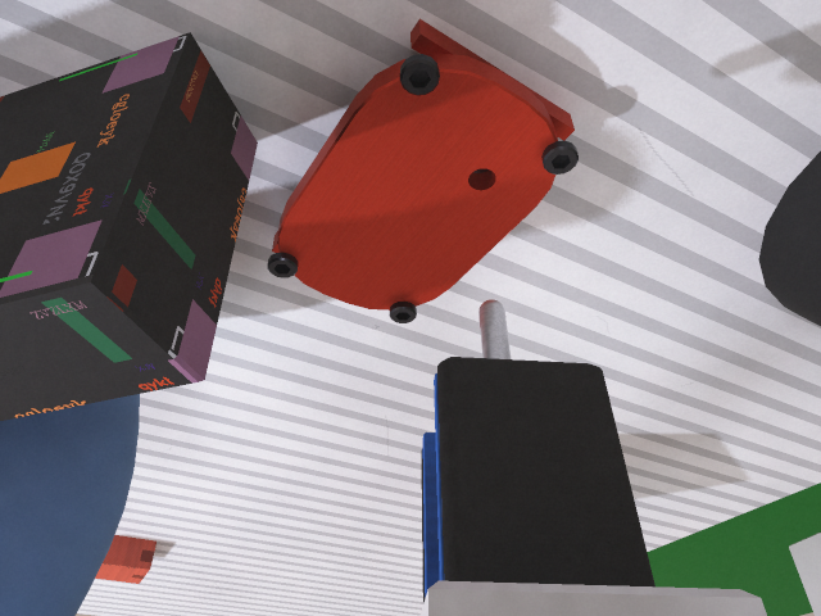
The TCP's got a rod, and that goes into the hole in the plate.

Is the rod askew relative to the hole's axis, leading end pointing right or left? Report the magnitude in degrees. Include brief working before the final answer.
Leading end at (490, 303)
10 mm back along its center line: (496, 350)
If it were straight, that would be at (496, 351)
The difference has a component of 0.3 px left
At about 6.38 px/mm, that's 0.3 / 6.38 = 0.0 mm
Its back end leans asin(0.0 / 10) = 0° that way
=> 0°

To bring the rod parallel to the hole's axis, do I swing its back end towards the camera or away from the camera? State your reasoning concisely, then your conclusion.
Leading end at (490, 303)
10 mm back along its center line: (496, 350)
If it were straight, that would be at (496, 351)
The difference has a component of 1.7 px towards the camera
At about 3.61 px/mm, that's 1.7 / 3.61 = 0.5 mm
Its back end leans asin(0.5 / 10) = 3° that way, so its leading end points away from the camera
=> Away

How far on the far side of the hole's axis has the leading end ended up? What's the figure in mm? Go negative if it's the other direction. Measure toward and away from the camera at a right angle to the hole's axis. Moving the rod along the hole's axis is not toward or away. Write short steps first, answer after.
Leading end at (490, 303), hole at (482, 179)
Gap along the axis ≈ 31.9 mm
Pushed straight in, it lands at (476, 179)
Its miss has a component of 1.0 px towards the camera
Scale that way ≈ 3.9 px/mm
Offset = 1.0 / 3.9 = 0.3 mm
=> -0.3

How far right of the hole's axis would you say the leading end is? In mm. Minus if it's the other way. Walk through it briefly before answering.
Leading end at (490, 303), hole at (482, 179)
Gap along the axis ≈ 31.9 mm
Pushed straight in, it lands at (476, 179)
Its miss has a component of 5.9 px left
Scale that way ≈ 5.06 px/mm
Offset = 5.9 / 5.06 = 1.2 mm
=> -1.2
